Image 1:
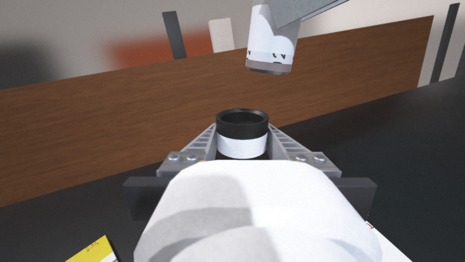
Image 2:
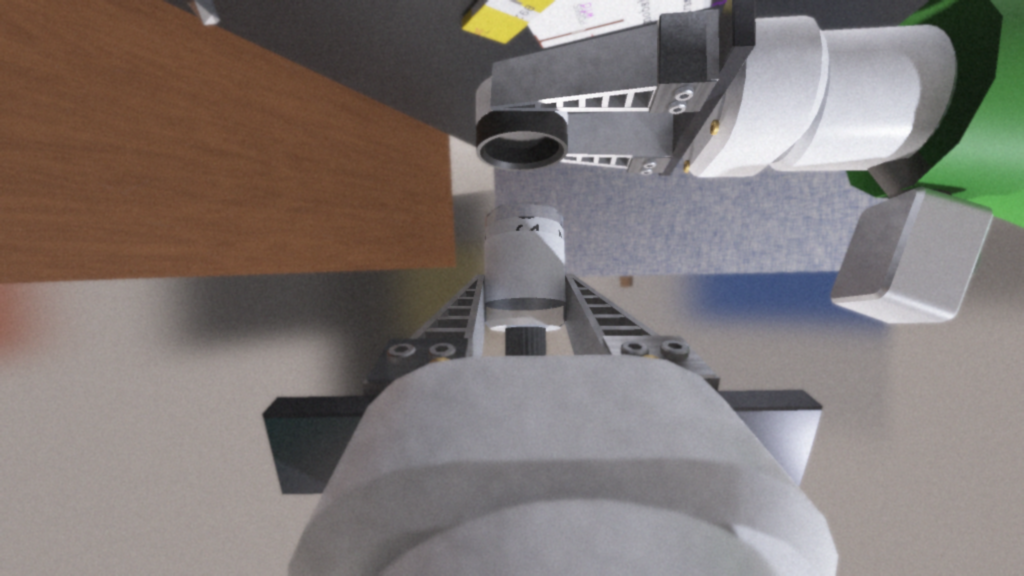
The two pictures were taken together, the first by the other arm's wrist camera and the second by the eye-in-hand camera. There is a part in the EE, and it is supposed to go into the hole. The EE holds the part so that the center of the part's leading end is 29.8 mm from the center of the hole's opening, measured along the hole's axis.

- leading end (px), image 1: (267, 71)
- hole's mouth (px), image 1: (242, 115)
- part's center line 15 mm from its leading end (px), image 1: (271, 45)
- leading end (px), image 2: (523, 214)
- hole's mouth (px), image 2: (521, 153)
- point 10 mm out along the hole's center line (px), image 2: (522, 177)
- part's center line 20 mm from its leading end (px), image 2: (524, 268)
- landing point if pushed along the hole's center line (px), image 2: (522, 135)
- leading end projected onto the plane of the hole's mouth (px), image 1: (263, 116)

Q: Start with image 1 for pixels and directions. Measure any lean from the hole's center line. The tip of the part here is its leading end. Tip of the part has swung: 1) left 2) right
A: 1

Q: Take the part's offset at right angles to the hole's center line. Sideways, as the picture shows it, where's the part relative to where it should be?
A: Too far right

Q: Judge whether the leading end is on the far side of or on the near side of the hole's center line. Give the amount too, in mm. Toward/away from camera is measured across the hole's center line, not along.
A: 0.3 mm to the near side
